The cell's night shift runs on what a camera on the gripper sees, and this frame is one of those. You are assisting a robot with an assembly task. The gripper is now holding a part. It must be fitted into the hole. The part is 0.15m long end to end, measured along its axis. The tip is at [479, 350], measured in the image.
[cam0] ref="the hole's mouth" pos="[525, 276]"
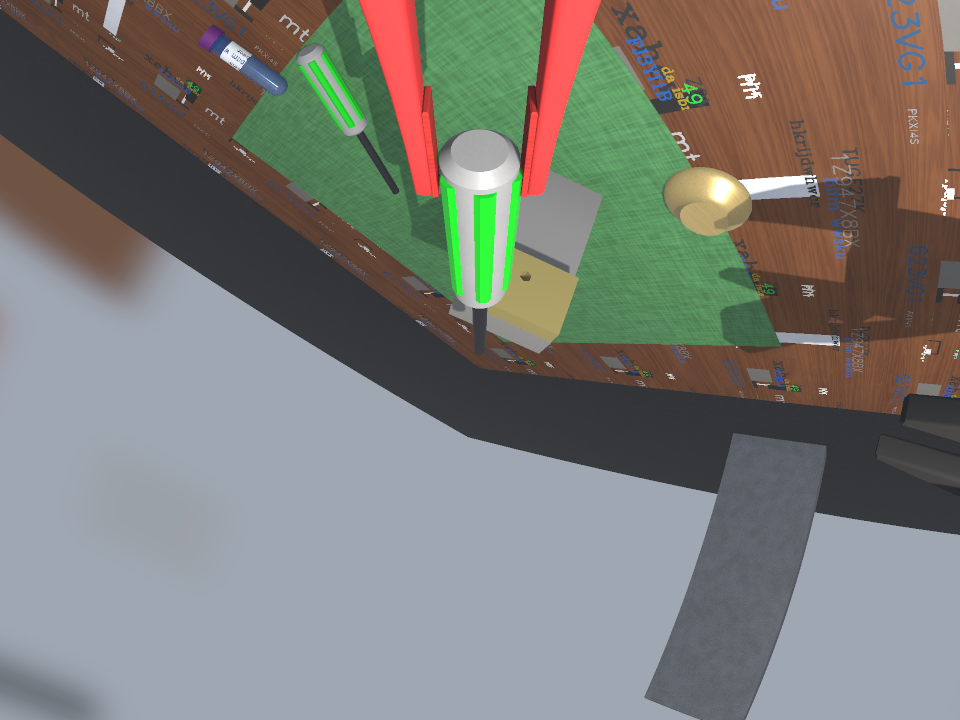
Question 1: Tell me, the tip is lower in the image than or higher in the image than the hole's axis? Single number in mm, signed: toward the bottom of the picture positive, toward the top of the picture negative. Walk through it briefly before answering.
Tip at [479, 350], hole at [525, 276]
Gap along the axis ≈ 12.9 mm
Pushed straight in, it lands at [475, 356]
Its miss has a component of 83.4 px toward the bottom of the picture
Scale that way ≈ 1.73 px/mm
Offset = 83.4 / 1.73 = 48.2 mm
Answer: +48.2
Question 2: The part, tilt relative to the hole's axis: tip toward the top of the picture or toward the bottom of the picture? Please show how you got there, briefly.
Tip at [479, 350]
50 mm back along its center line: [479, 312]
If it were straight, that would be at [500, 319]
The difference has a component of 7.1 px toward the top of the picture
At about 2.3 px/mm, that's 7.1 / 2.3 = 3.1 mm
Its rear end leans asin(3.1 / 50) = 4° that way, so its tip points toward the bottom of the picture
Answer: down
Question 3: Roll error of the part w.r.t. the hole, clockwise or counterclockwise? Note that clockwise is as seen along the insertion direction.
counterclockwise
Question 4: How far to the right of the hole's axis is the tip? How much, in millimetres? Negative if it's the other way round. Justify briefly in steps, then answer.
Tip at [479, 350], hole at [525, 276]
Gap along the axis ≈ 12.9 mm
Pushed straight in, it lands at [475, 356]
Its miss has a component of 51.4 px left
Scale that way ≈ 1.79 px/mm
Offset = 51.4 / 1.79 = 28.7 mm
Answer: -28.7
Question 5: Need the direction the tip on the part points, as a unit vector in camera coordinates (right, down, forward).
[0.00, 0.30, 0.96]
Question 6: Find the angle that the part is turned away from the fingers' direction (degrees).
0 degrees
